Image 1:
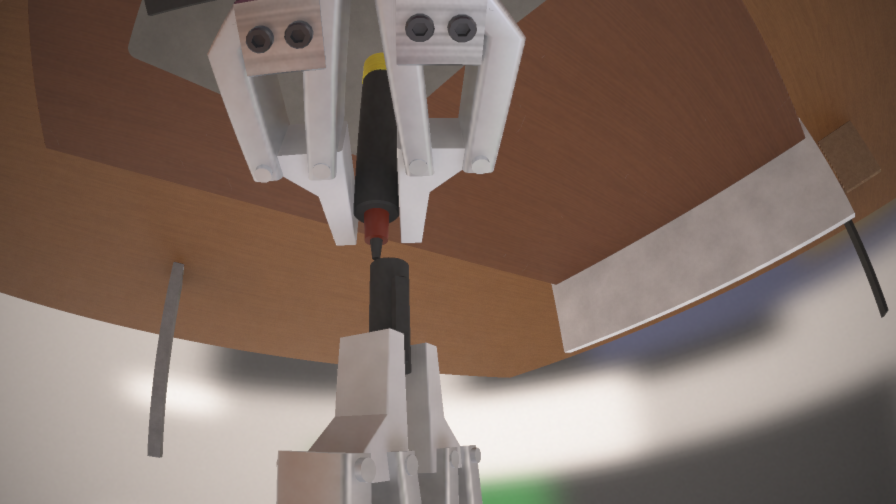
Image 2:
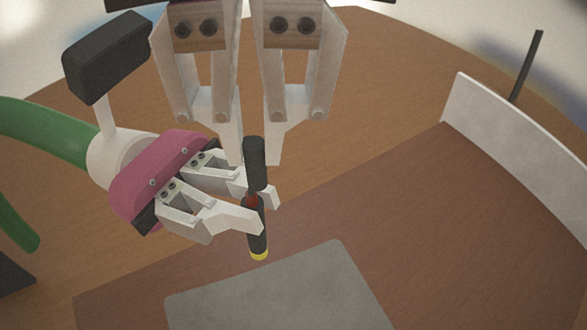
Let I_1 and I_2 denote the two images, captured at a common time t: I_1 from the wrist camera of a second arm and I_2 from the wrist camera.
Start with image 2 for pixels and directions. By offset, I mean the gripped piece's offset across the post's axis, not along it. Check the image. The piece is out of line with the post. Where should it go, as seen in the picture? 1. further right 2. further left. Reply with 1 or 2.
2
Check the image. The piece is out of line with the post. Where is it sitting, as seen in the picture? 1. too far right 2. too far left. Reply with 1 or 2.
1
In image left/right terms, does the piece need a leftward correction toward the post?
Yes
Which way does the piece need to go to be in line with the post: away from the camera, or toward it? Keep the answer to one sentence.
It needs to go toward the camera.
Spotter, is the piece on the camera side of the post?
No
